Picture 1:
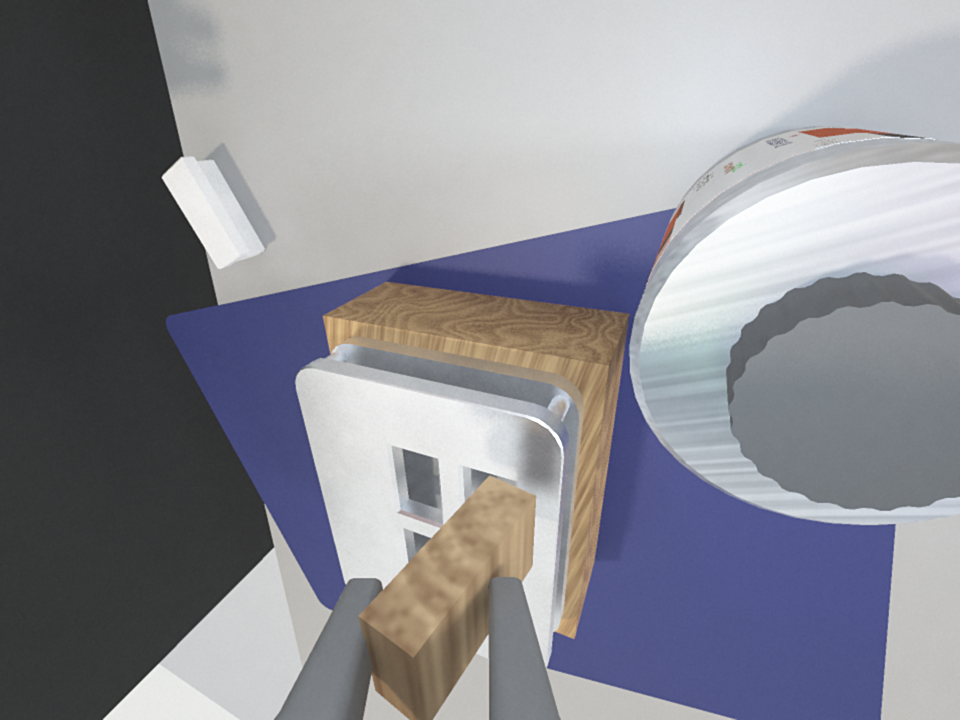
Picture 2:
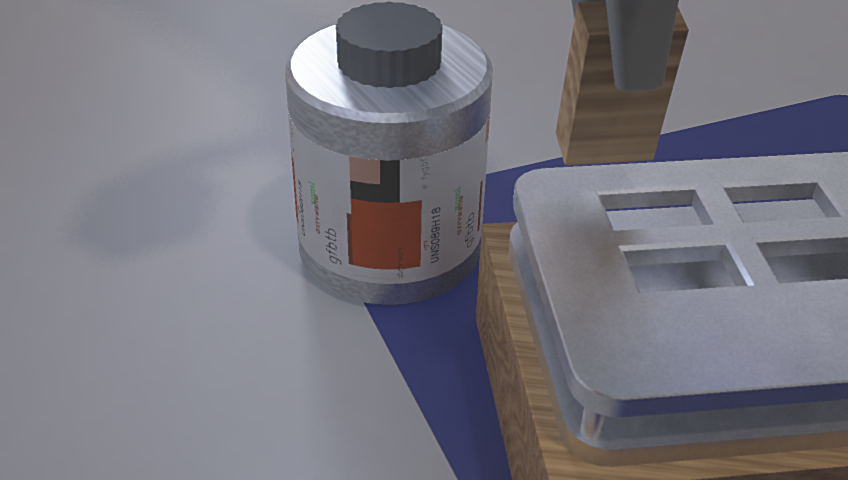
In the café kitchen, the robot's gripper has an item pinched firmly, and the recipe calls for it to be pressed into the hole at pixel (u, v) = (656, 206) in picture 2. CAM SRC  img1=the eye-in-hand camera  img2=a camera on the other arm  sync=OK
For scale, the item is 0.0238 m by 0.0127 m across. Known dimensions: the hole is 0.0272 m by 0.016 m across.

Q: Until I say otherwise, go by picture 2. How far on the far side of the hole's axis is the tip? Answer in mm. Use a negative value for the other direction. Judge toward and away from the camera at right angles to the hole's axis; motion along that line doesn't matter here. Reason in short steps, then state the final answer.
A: Picture 2: tip at (603, 146), hole at (656, 206)
Picture 1: tip at (511, 521), hole at (487, 510)
Let g be the gap along the axis, d the offset away from picture 2's camera, and s the offset to the right in picture 2
s ≈ -16.5 mm
In picture 2 it looks 13.3 mm out along the axis: 0.81 g + 0.58 d + 0.02 s = 13.3
In picture 1 it looks 6.4 mm across the axis (right is positive): 1.0 d - 0.01 s = 6.4
Solving: g = 12.4 mm, d = 6.2 mm
Final answer: 6.2
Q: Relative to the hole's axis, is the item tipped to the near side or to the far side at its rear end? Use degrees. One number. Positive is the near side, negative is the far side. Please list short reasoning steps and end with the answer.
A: If it were straight, the item would be seen about 57° from end-on
It's seen about 48° from end-on
Its rear end leans 57 - 48 = 9° to the near side, so its tip points to the far side
Final answer: 9
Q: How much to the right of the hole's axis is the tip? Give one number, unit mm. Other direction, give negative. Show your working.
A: Tip at (603, 146), hole at (656, 206)
Gap along the axis ≈ 12.3 mm
Pushed straight in, it lands at (597, 183)
Its miss has a component of 61.6 px left
Scale that way ≈ 3.74 px/mm
Offset = 61.6 / 3.74 = 16.5 mm
Final answer: -16.5
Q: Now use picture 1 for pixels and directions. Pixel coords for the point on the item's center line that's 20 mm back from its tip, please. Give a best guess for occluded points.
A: (464, 582)
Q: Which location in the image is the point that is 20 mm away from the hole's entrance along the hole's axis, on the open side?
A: (457, 565)
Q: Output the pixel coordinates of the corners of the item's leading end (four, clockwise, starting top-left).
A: (489, 475), (536, 495), (532, 566), (490, 543)
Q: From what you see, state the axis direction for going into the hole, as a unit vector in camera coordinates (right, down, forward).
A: [0.40, -0.44, 0.80]
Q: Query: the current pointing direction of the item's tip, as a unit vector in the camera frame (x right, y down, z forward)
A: [0.56, -0.40, 0.73]
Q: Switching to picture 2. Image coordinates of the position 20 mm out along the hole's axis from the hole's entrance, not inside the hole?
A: (669, 144)
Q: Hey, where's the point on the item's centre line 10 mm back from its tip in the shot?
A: (609, 118)
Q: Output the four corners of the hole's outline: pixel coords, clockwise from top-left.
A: (599, 191), (695, 186), (715, 222), (614, 228)
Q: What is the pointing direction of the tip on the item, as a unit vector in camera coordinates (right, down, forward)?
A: [-0.03, 0.66, 0.75]
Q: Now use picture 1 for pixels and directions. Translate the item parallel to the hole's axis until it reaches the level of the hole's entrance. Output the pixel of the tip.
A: (527, 488)
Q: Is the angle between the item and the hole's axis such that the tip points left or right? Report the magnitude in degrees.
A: 10° right
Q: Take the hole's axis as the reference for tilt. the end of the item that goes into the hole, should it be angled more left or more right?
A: left
